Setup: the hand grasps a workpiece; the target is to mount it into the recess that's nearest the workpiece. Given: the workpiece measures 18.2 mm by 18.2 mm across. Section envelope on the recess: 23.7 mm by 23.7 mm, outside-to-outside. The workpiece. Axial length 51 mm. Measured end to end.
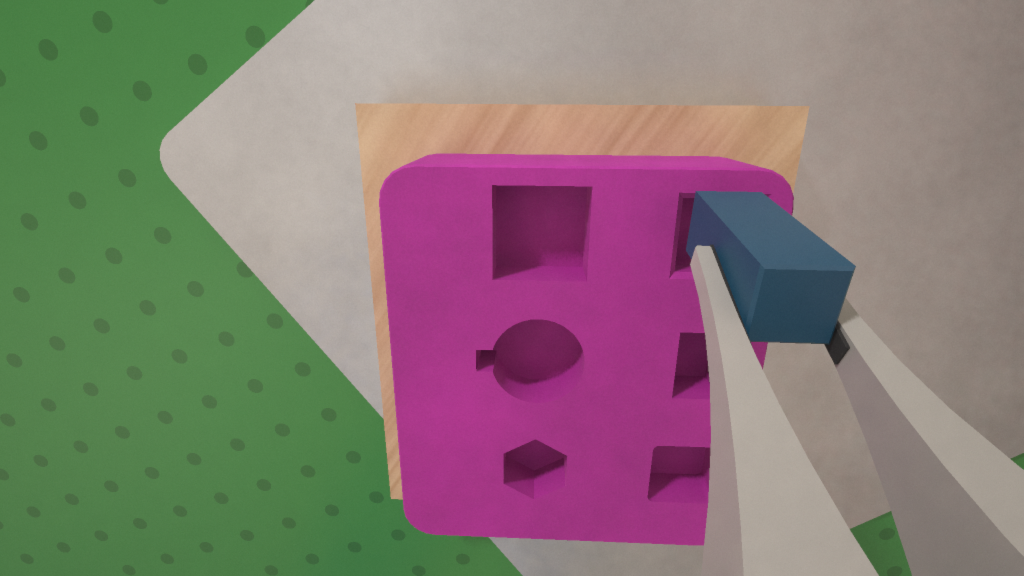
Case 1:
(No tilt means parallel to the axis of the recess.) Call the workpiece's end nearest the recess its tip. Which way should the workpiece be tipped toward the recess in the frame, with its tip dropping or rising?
dropping

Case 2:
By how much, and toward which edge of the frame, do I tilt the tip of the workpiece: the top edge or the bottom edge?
8° toward the bottom edge

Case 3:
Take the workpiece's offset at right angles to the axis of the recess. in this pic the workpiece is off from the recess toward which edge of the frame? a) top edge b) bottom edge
a

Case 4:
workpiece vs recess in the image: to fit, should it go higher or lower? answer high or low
low

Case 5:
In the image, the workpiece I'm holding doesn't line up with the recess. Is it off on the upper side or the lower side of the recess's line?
upper

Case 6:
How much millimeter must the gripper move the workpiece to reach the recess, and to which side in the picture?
2.7 mm to the right
